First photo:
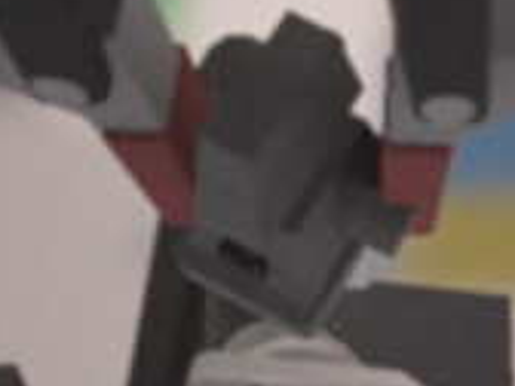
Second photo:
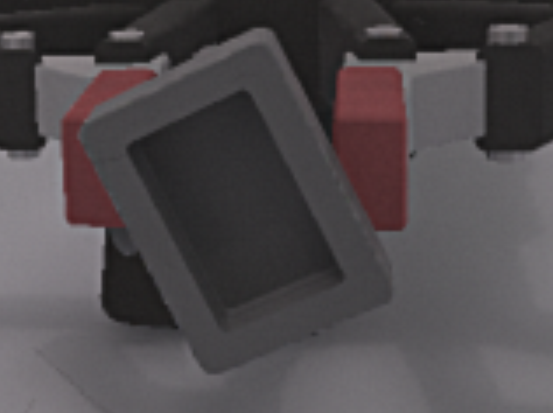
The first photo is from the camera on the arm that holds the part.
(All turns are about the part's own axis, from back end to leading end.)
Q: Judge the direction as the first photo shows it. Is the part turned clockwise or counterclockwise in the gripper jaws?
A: Clockwise
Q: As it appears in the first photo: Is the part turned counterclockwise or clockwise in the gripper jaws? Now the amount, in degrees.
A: Clockwise, 26°
